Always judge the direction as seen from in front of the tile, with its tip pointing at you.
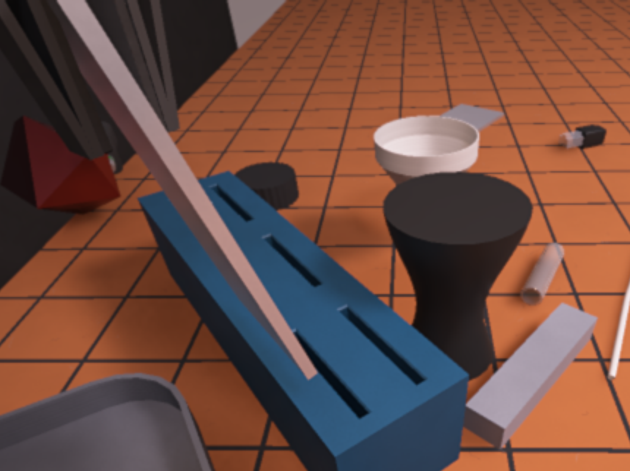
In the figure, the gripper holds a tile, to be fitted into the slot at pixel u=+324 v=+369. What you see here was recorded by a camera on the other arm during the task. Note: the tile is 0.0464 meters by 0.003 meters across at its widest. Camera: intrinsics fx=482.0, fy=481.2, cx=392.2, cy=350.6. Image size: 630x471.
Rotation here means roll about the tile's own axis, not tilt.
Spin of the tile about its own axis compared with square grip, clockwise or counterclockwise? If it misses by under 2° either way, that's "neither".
counterclockwise

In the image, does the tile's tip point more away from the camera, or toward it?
away
